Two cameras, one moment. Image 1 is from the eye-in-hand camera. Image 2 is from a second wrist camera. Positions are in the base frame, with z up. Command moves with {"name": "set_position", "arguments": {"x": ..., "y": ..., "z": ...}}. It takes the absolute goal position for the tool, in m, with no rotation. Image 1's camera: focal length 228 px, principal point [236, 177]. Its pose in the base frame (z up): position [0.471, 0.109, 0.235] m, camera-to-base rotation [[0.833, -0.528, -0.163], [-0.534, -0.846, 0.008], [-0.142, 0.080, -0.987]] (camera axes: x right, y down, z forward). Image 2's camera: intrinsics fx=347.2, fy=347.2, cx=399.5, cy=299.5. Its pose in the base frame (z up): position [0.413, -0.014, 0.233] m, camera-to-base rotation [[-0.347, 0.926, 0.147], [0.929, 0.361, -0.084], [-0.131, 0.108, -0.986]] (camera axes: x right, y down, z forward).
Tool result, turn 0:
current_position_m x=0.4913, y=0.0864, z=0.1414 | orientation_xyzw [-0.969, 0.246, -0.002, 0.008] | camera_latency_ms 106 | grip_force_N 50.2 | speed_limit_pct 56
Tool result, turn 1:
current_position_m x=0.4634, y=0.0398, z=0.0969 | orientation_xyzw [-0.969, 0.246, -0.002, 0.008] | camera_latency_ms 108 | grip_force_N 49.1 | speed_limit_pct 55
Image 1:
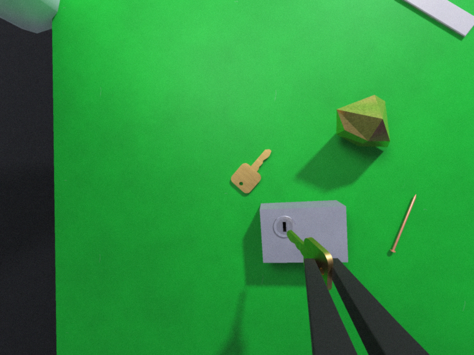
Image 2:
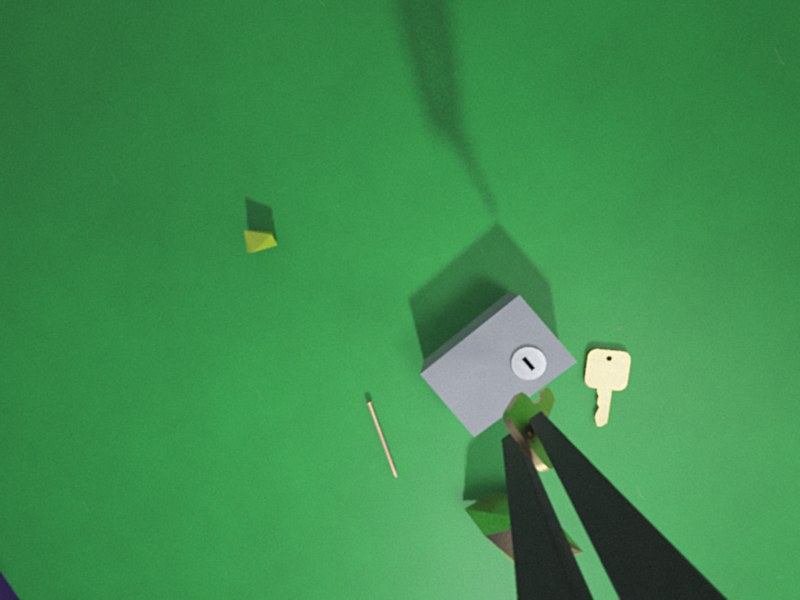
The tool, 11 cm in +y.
{"name": "set_position", "arguments": {"x": 0.4634, "y": 0.1498, "z": 0.0969}}
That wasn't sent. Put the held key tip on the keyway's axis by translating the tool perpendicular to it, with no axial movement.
{"name": "set_position", "arguments": {"x": 0.4605, "y": 0.0364, "z": 0.0969}}
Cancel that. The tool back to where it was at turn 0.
{"name": "set_position", "arguments": {"x": 0.4913, "y": 0.0864, "z": 0.1414}}
